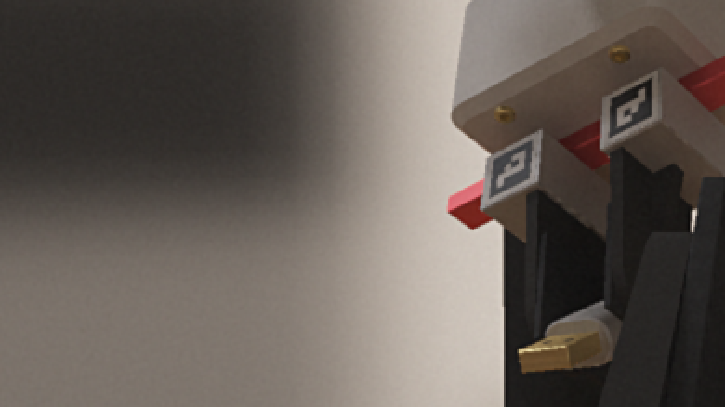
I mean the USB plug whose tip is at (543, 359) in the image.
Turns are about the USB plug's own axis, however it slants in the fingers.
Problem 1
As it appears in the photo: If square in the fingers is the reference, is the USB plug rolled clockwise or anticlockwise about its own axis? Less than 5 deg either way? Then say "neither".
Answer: clockwise

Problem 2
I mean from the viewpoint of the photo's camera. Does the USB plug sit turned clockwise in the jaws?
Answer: yes

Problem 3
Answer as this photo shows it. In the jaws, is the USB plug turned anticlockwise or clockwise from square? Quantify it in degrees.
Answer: 15 deg clockwise

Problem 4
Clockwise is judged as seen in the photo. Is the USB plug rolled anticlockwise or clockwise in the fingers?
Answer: clockwise
